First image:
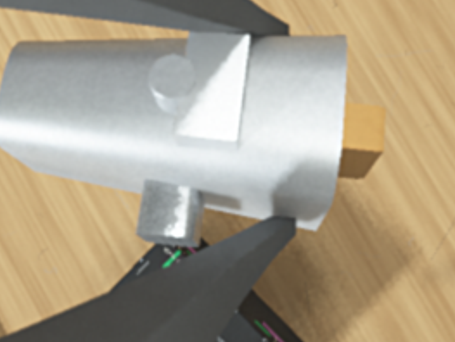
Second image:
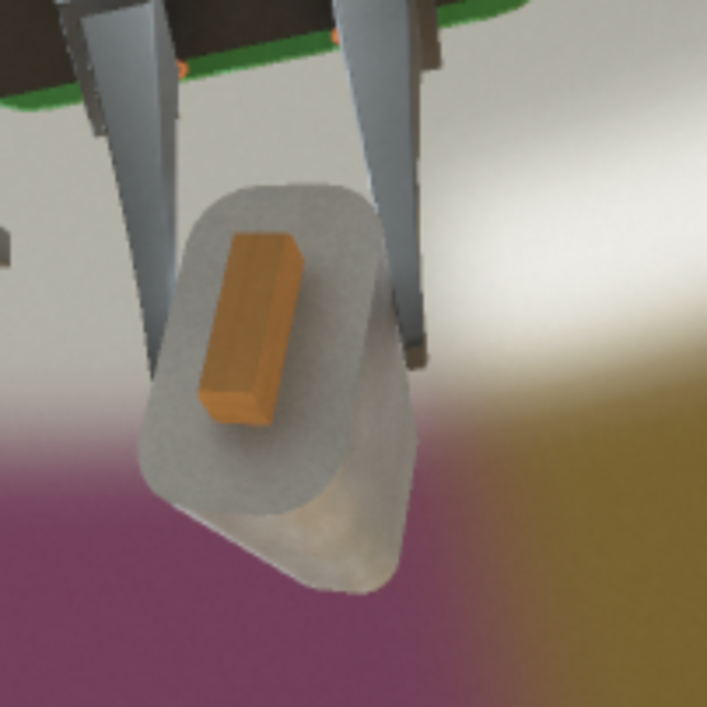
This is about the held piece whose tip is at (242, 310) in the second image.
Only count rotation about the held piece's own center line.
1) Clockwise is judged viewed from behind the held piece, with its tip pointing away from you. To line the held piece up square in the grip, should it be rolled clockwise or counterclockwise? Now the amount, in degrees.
17.5° clockwise
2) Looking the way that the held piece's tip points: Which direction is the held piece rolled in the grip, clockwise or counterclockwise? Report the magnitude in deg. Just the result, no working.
17.5° counterclockwise
